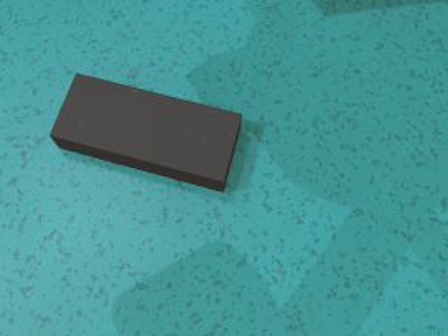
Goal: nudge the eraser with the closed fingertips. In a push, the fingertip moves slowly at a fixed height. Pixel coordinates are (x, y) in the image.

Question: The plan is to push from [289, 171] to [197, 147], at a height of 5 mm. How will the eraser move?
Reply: It slides along with almost no turn.
